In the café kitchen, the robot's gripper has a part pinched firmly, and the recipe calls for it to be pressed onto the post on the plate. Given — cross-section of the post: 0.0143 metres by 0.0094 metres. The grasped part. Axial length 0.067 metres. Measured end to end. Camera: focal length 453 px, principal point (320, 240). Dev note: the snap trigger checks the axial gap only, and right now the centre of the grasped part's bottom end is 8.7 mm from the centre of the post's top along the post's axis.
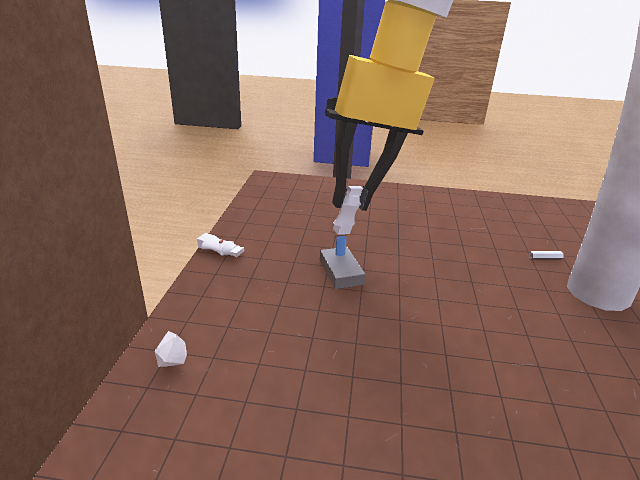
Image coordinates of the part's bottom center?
(341, 231)
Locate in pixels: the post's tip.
(341, 237)
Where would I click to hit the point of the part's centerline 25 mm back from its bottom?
(346, 215)
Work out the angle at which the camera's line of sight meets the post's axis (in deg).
59.9°
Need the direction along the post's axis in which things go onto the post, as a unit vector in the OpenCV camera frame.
[-0.04, 0.86, 0.51]
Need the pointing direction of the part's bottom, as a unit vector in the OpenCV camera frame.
[-0.25, 0.82, 0.52]
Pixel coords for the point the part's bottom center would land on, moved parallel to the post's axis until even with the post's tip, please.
(340, 236)
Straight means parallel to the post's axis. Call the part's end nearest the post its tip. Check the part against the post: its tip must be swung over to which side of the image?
Right
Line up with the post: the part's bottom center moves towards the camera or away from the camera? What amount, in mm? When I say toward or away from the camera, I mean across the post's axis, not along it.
Hard to tell from this view: somewhere between 9.0 mm towards and 3.0 mm away. A closer look or another angle would help.
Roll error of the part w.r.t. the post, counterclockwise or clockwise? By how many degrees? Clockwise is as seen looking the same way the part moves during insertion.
Unclear from this view: probably between 1.0° counterclockwise and 33.0° counterclockwise. A closer look or another angle would help.
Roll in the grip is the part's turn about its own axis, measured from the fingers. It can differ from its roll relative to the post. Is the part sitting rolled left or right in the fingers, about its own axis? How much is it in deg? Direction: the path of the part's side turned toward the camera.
Unclear from this view: probably between 3.0° left and 29.0° right. A closer look or another angle would help.
